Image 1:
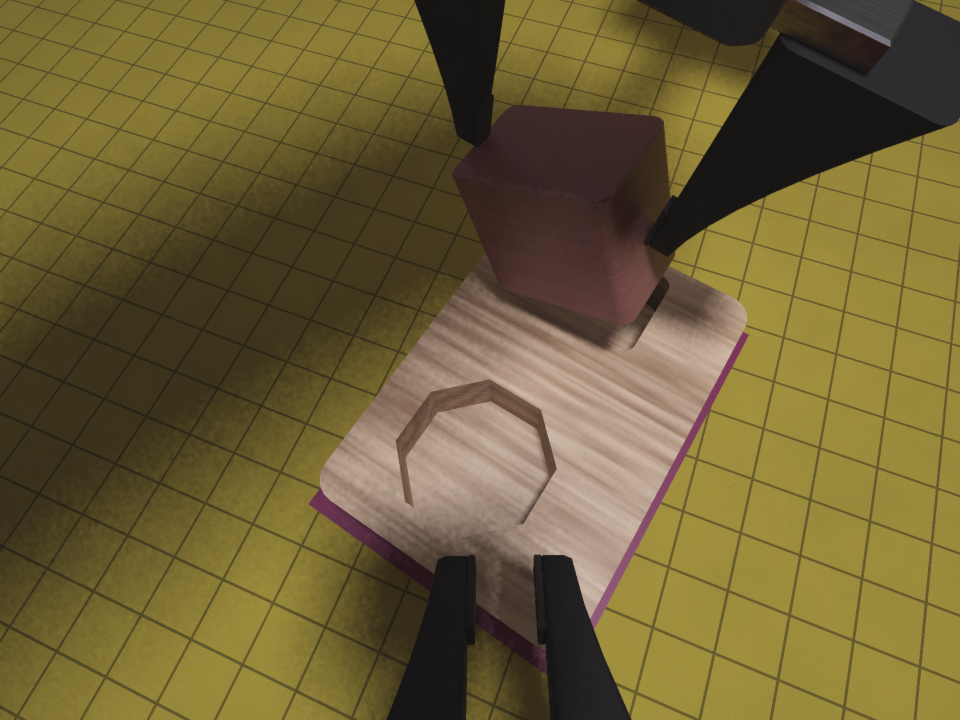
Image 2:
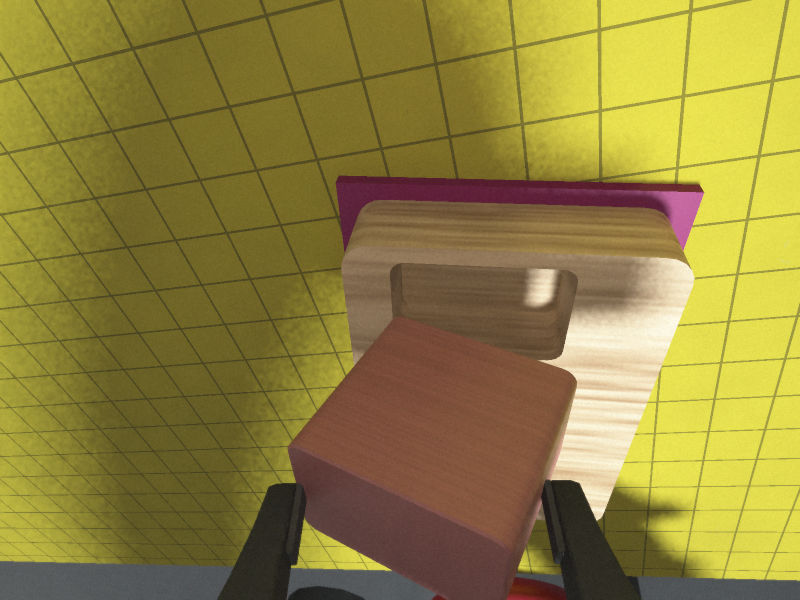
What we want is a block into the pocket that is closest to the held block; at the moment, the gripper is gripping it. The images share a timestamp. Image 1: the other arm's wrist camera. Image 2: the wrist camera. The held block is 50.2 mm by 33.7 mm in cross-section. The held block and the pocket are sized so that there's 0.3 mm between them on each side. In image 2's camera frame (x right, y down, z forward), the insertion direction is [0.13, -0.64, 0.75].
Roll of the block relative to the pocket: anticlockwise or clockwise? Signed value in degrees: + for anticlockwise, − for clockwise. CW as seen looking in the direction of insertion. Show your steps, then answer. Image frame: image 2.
Across its leading end, its midline runs from (395, 357) to (566, 418)
Matched to the pocket, that would run from (395, 357) to (566, 418)
So it's rolled about 0°
=> 0

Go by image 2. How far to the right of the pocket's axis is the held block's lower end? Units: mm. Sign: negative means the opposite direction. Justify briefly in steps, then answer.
Leading end at (475, 386), pocket at (479, 314)
Gap along the axis ≈ 20.3 mm
Pushed straight in, it lands at (477, 333)
Its miss has a component of 1.7 px to the left
Scale that way ≈ 3.45 px/mm
Offset = 1.7 / 3.45 = 0.5 mm
=> -0.5

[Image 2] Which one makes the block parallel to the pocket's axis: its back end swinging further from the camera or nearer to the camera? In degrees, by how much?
3 degrees further

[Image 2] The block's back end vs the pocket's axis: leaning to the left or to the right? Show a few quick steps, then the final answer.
Leading end at (475, 386)
30 mm back along its center line: (426, 472)
If it were straight, that would be at (472, 486)
The difference has a component of 46.6 px to the left
At about 4.37 px/mm, that's 46.6 / 4.37 = 10.7 mm
Its back end leans asin(10.7 / 30) = 21° that way, so its leading end points to the right
=> left

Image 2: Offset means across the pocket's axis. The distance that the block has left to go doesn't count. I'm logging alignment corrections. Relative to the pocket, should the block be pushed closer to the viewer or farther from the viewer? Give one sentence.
It should be pushed closer to the viewer.

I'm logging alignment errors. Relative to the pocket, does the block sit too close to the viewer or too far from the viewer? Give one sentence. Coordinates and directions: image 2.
It sits too far from the viewer.
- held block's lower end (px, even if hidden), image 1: (584, 269)
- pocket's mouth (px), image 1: (588, 284)
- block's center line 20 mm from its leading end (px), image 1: (571, 223)
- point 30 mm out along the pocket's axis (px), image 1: (600, 234)
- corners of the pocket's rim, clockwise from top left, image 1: (551, 221), (673, 281), (629, 355), (503, 287)
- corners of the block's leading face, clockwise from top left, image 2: (393, 313), (577, 373), (557, 457), (397, 395)
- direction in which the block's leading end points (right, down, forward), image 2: [0.47, -0.56, 0.68]
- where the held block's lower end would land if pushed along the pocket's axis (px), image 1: (576, 300)
